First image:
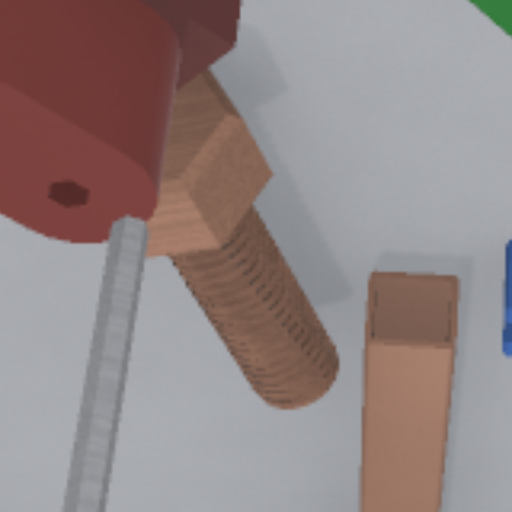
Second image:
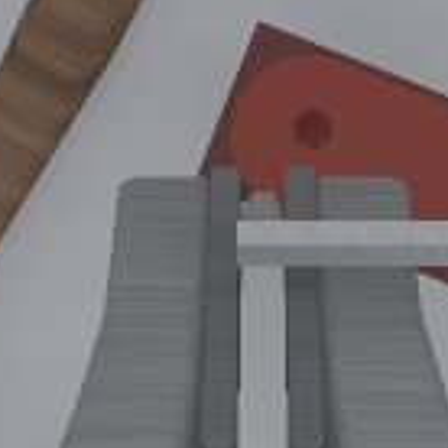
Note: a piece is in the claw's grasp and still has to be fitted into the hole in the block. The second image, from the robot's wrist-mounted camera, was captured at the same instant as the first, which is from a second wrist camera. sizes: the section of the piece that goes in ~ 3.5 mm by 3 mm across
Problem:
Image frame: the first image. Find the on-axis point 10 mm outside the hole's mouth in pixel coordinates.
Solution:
[52, 278]
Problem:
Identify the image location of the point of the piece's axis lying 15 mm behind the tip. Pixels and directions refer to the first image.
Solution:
[108, 363]
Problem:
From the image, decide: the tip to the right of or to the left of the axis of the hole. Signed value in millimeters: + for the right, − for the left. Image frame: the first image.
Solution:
6.2
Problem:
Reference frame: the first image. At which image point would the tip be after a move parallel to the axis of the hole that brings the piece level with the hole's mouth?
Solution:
[141, 162]
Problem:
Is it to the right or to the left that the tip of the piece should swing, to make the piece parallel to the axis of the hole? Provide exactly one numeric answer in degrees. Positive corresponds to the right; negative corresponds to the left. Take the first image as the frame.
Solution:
0
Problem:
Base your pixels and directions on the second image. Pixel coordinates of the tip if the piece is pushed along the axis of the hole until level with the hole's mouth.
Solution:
[262, 203]
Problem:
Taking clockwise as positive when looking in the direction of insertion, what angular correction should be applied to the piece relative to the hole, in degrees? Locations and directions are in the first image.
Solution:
22°
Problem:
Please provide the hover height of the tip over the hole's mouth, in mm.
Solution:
7.4
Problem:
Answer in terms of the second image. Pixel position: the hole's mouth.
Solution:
[312, 129]
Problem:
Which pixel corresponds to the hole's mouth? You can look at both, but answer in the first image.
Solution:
[68, 194]
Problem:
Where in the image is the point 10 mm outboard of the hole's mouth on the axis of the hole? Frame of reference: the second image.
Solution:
[315, 129]
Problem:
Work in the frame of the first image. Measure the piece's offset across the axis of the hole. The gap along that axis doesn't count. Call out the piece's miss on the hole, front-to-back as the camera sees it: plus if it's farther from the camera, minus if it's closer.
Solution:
-6.6 mm
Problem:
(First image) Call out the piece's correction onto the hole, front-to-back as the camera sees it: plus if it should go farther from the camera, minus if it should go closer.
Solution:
+6.6 mm
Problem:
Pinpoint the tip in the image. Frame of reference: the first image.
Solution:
[131, 226]
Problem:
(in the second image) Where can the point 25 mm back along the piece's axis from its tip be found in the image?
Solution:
[262, 220]
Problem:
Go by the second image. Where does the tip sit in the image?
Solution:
[262, 207]
